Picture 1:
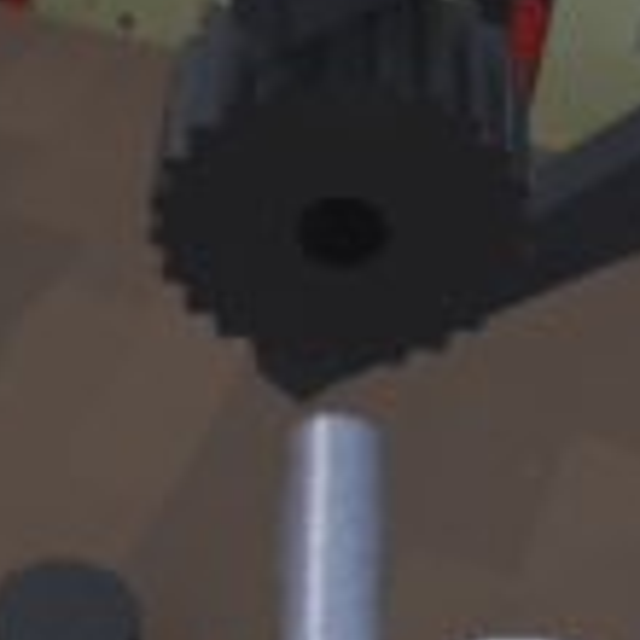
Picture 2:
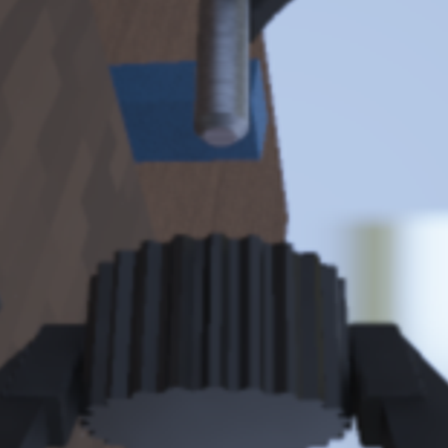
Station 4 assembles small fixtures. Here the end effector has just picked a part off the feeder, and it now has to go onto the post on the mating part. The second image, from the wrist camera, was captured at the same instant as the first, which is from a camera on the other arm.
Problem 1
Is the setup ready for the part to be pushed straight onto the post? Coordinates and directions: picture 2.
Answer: Yes. It's lined up and straight, so push it straight on.
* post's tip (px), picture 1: [335, 436]
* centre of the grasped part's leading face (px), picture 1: [342, 232]
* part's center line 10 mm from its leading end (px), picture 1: [344, 164]
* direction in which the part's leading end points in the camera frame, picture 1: [0.00, 0.78, -0.62]
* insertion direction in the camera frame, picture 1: [0.00, 0.78, -0.62]
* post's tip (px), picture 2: [220, 136]
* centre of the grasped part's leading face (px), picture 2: [217, 292]
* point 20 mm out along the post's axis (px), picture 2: [218, 257]
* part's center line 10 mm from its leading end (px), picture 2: [216, 362]
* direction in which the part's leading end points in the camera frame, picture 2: [-0.01, -0.91, 0.42]
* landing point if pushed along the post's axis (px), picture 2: [220, 136]
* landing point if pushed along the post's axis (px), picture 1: [335, 436]
